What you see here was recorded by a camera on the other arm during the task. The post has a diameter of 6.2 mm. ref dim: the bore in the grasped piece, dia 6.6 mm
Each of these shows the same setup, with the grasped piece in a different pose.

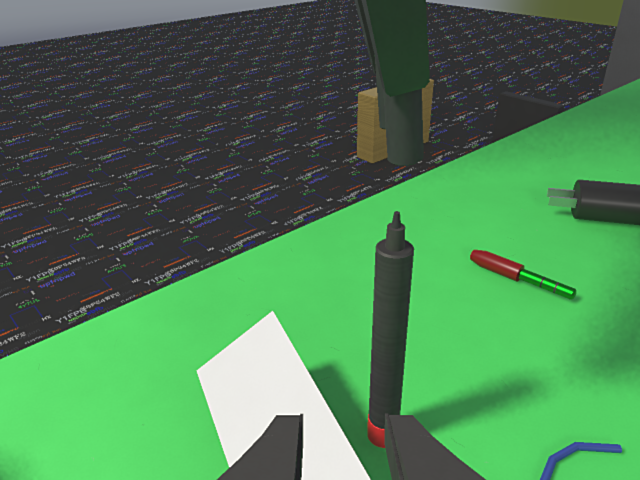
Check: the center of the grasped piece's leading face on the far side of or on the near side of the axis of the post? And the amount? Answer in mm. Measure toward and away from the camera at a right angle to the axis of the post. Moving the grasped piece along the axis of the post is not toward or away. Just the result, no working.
Near side, 1.2 mm

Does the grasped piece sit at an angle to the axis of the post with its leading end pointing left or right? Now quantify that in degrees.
Right, 6 deg

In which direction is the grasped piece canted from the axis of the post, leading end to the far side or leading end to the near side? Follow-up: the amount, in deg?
Far side, 2 deg
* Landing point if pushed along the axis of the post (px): (401,214)

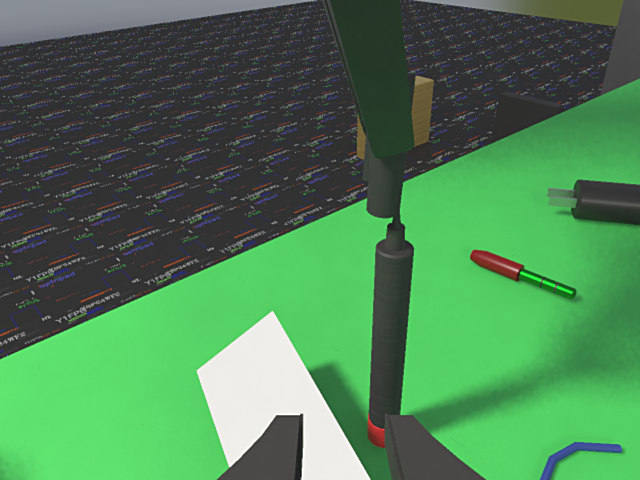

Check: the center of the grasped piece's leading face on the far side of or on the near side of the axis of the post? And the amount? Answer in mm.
Near side, 0.8 mm

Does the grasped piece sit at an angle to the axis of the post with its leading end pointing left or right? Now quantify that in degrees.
Left, 3 deg

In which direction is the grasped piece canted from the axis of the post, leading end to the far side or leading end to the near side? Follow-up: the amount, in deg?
Near side, 1 deg
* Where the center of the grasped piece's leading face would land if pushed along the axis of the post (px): (382,213)

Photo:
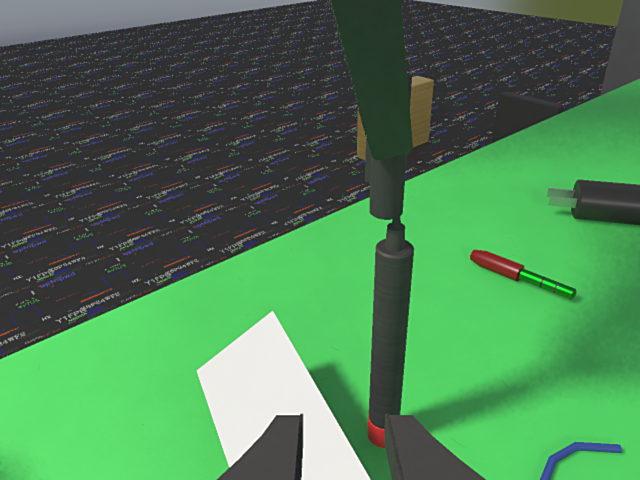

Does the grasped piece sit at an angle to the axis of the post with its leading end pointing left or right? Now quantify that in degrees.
0 deg

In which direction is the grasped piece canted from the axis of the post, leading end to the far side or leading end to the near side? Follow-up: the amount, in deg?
0 deg
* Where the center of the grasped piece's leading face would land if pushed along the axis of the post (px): (385,212)

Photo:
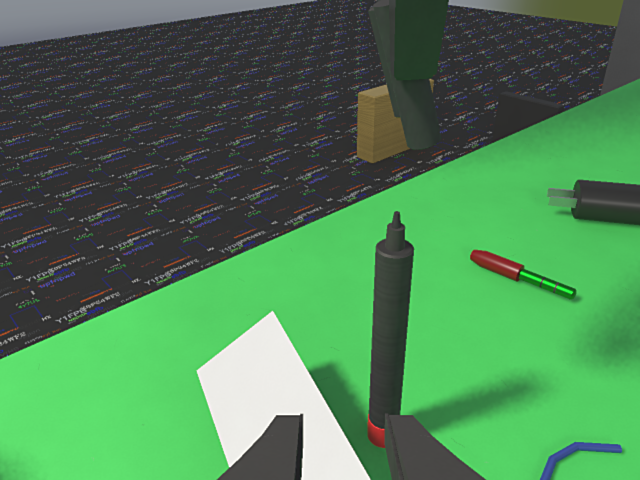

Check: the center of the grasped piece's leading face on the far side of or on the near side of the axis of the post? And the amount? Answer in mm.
Far side, 7.1 mm

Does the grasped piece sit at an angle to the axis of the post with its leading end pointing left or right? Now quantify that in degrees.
Right, 16 deg

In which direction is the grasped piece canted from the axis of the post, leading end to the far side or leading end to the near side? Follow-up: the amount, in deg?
Far side, 4 deg
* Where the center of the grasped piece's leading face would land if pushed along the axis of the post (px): (419,203)
